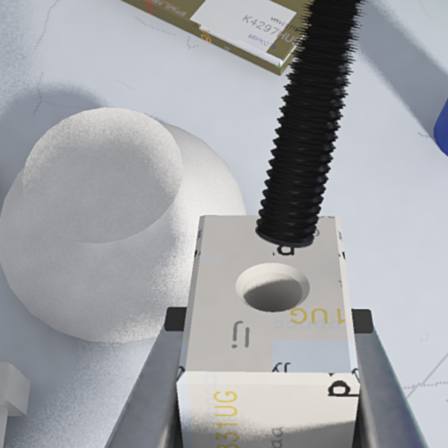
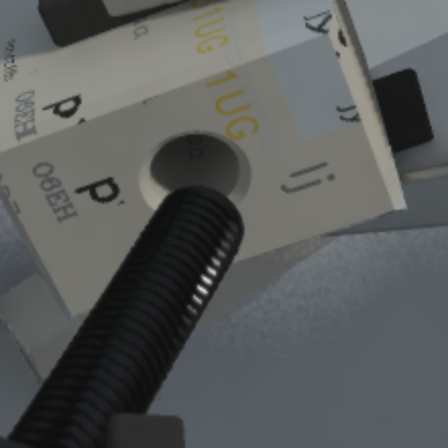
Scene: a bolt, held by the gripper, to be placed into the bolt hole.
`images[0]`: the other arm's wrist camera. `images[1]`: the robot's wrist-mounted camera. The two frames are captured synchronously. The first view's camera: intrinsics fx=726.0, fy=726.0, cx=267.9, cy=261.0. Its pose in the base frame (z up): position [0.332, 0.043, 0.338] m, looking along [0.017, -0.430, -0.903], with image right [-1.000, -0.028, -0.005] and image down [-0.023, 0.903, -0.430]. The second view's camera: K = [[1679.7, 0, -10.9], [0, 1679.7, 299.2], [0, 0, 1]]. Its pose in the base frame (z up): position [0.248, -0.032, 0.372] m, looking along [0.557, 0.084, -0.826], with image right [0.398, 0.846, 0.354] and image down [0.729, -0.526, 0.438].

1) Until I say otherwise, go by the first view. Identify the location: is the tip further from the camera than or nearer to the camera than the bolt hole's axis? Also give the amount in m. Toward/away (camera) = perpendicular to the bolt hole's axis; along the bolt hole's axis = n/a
nearer, 0.0006 m
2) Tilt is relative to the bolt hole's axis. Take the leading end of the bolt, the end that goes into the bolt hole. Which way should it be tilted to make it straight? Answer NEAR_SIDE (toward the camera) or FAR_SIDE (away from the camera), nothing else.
FAR_SIDE
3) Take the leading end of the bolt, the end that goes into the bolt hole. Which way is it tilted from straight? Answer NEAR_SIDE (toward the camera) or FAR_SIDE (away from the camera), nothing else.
NEAR_SIDE
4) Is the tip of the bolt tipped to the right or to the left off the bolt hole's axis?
left
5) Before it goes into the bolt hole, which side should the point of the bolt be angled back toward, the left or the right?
It should be angled back toward the right.
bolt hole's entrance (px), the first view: (272, 286)
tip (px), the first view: (283, 237)
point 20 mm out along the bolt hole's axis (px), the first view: (274, 161)
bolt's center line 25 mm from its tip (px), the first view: (327, 39)
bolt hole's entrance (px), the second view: (195, 178)
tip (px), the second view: (202, 222)
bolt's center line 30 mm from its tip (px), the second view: (76, 428)
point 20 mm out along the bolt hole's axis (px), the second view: (209, 314)
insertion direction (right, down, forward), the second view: [0.04, -0.62, 0.78]
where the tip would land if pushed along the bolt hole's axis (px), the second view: (195, 164)
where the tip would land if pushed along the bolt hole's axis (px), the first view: (282, 289)
